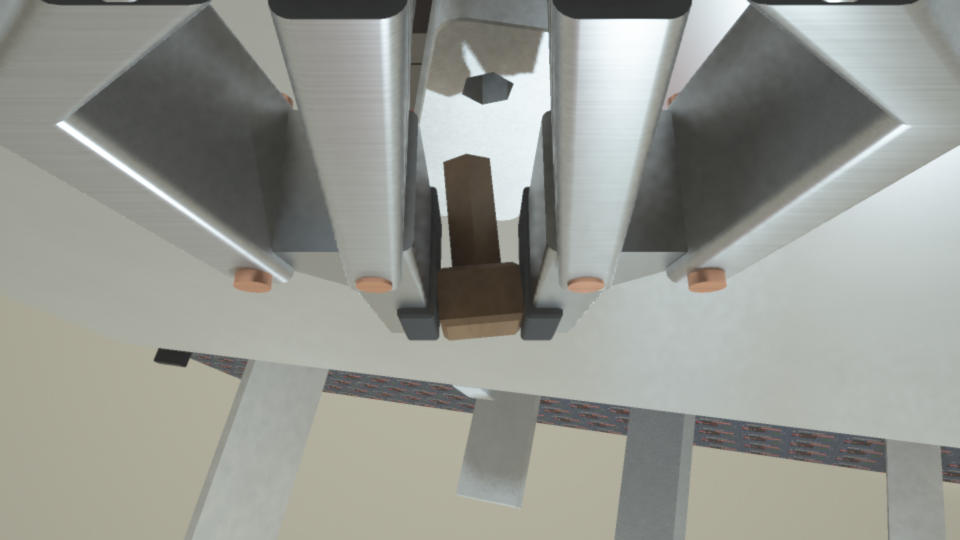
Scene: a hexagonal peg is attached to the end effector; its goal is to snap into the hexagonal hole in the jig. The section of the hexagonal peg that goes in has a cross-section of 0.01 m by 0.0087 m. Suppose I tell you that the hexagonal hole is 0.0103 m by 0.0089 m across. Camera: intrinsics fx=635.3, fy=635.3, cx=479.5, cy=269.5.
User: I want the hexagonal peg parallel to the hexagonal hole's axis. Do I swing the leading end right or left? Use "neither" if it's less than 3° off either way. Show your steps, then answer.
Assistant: Leading end at (466, 166)
30 mm back along its center line: (481, 321)
If it were straight, that would be at (465, 319)
The difference has a component of 16.2 px right
At about 5.76 px/mm, that's 16.2 / 5.76 = 2.8 mm
Its rear end leans asin(2.8 / 30) = 5° that way, so its leading end points left
Final answer: right
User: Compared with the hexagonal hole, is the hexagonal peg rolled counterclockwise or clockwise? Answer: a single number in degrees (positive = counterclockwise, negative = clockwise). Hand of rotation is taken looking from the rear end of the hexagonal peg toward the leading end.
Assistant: 11
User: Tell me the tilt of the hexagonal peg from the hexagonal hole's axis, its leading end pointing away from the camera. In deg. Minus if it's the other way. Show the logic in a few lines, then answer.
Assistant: If it were straight, the hexagonal peg would be seen about 61° from end-on
It's seen about 64° from end-on
Its rear end leans 64 - 61 = 3° away from the camera, so its leading end points toward the camera
Final answer: -3
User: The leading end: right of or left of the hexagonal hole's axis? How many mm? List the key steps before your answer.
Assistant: Leading end at (466, 166), hexagonal hole at (487, 89)
Gap along the axis ≈ 13.3 mm
Pushed straight in, it lands at (467, 105)
Its miss has a component of 20.4 px left
Scale that way ≈ 5.22 px/mm
Offset = 20.4 / 5.22 = 3.9 mm
Final answer: left, 3.9 mm
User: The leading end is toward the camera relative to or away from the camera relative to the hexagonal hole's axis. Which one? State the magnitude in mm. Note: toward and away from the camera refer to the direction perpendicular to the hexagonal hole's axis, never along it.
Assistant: away, 5.4 mm
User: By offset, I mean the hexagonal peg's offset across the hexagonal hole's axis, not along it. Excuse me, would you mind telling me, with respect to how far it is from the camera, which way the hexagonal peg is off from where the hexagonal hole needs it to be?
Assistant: Too far from the camera
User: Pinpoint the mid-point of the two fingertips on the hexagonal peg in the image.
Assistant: (480, 279)
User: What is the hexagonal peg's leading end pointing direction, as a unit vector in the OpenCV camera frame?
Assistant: [-0.09, -0.95, 0.29]
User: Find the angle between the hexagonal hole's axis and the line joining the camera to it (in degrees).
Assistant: 54°
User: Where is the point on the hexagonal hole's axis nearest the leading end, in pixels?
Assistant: (487, 151)
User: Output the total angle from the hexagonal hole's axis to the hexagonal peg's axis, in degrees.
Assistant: 6°
